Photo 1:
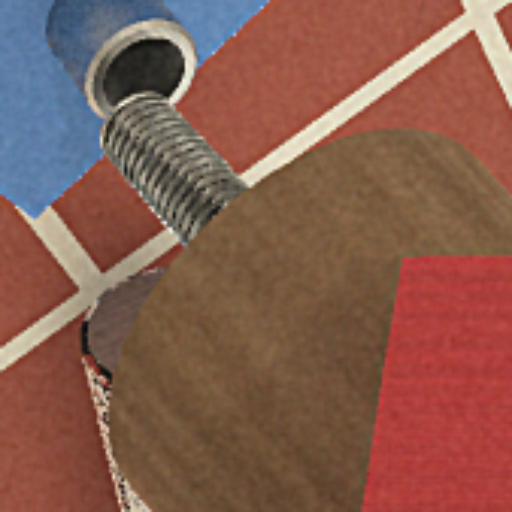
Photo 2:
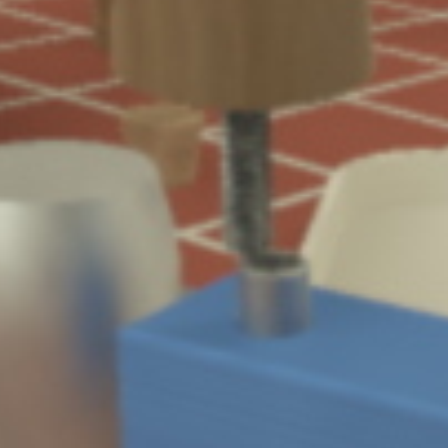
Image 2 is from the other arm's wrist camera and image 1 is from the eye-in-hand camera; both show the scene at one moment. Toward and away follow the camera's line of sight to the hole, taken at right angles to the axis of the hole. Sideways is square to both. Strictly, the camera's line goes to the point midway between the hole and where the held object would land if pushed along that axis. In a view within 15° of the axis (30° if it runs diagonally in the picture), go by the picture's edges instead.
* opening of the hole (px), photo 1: (144, 75)
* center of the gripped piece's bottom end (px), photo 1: (134, 124)
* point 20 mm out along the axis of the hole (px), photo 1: (266, 238)
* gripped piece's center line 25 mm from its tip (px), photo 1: (327, 340)
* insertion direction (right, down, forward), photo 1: [-0.48, -0.43, 0.76]
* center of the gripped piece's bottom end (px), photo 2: (248, 246)
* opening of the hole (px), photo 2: (274, 261)
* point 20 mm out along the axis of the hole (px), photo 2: (271, 104)
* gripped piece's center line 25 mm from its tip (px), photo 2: (244, 52)
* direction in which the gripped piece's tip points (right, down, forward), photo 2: [-0.10, 0.88, 0.47]
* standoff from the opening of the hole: 2 mm
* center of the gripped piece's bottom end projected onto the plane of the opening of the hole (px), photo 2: (248, 260)
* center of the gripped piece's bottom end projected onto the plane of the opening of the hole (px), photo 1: (124, 111)

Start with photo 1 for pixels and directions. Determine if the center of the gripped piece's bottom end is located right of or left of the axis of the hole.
left

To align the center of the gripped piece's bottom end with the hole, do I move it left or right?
right

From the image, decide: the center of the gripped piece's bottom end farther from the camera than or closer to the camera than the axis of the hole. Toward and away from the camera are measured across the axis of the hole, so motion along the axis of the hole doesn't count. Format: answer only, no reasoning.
farther

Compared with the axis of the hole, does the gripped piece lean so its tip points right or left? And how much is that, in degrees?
left, 5°

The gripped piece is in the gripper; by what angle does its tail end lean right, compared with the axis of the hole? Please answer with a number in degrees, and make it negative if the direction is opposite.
5

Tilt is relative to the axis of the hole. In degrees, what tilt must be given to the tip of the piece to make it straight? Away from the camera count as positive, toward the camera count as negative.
+4°

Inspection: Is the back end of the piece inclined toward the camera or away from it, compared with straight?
The back end is inclined 4° away from the camera.
